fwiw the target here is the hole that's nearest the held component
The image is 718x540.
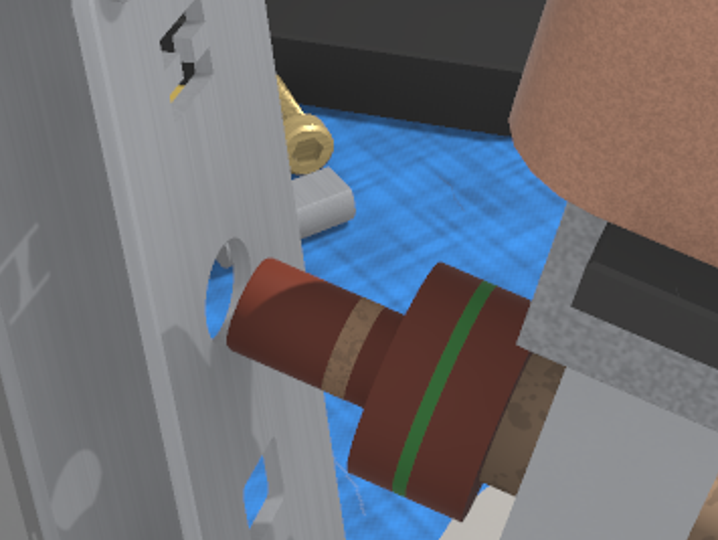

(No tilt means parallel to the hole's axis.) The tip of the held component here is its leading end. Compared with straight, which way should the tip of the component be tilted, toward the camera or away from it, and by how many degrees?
Away from the camera, 11°

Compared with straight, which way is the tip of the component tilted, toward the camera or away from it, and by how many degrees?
Toward the camera, 11°

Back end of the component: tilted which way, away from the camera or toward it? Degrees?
Away from the camera, 11°

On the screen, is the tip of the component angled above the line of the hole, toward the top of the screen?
Yes

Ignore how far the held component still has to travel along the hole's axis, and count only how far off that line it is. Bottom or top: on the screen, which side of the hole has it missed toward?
bottom

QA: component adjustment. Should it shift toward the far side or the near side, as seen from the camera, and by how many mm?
Near side, 1.7 mm
